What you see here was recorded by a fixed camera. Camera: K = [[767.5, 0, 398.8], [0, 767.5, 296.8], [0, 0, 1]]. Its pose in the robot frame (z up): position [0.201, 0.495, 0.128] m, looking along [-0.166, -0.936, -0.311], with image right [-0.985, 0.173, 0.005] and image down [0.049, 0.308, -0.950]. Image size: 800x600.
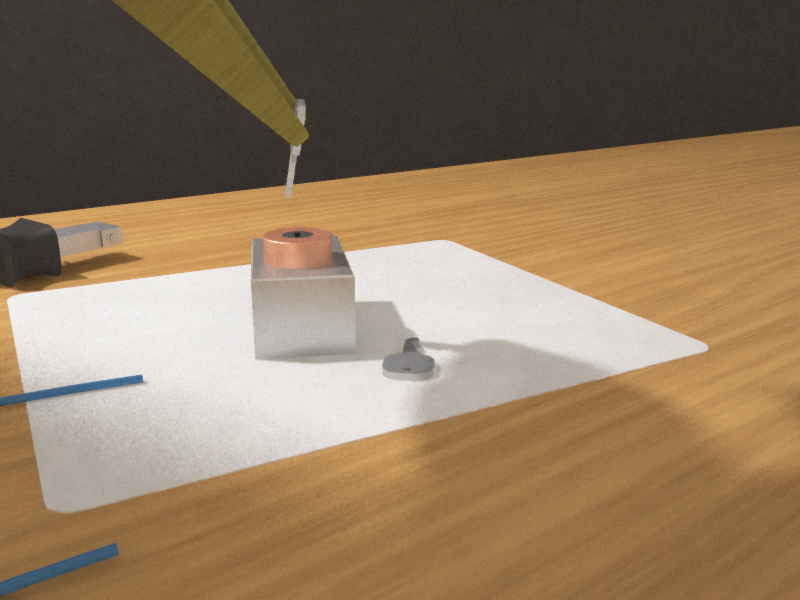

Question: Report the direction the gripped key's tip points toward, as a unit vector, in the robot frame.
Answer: [0.16, -0.21, -0.96]

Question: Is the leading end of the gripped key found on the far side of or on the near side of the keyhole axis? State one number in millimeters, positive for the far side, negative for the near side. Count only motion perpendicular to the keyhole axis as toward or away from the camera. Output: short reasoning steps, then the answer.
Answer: Tip at (288, 196), keyhole at (297, 234)
Gap along the axis ≈ 18.7 mm
Pushed straight in, it lands at (289, 238)
Its miss has a component of 3.8 px to the near side
Scale that way ≈ 0.53 px/mm
Offset = 3.8 / 0.53 = 7.2 mm
Final answer: -7.2

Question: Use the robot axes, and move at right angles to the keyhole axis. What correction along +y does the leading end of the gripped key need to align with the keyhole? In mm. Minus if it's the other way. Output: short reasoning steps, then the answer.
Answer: Move right ≈ 3.5 mm, along [-1.00, 0.03, 0.00]
Move to the far side ≈ 7.1 mm, along [-0.03, -1.00, 0.00]
y: 3.5 × 0.03 + 7.1 × -1.0 = -7.0 mm
Final answer: -7.0

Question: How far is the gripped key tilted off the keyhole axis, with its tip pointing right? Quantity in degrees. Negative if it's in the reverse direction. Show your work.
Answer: Tip at (288, 196)
30 mm back along its center line: (297, 129)
If it were straight, that would be at (285, 125)
The difference has a component of 12.0 px right
At about 2.42 px/mm, that's 12.0 / 2.42 = 5.0 mm
Its tail end leans asin(5.0 / 30) = 10° that way, so its tip points left
Final answer: -10

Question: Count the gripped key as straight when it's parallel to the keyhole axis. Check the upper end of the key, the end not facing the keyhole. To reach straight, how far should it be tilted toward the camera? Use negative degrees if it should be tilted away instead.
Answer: -12°

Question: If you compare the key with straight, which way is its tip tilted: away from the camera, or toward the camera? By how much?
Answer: Away from the camera, 12 degrees

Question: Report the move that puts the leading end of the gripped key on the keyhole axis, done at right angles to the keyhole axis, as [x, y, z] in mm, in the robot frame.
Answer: [-3.7, -7.0, 0.0]

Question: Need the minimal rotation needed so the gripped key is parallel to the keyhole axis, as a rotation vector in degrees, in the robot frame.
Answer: [12, 9, 0]

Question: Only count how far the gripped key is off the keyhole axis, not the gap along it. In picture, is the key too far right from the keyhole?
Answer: No

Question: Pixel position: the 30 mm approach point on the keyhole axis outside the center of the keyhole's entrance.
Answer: (295, 167)

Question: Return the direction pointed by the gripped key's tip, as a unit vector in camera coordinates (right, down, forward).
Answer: [-0.20, 0.86, 0.47]

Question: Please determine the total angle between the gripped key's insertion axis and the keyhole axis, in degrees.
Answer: 15°
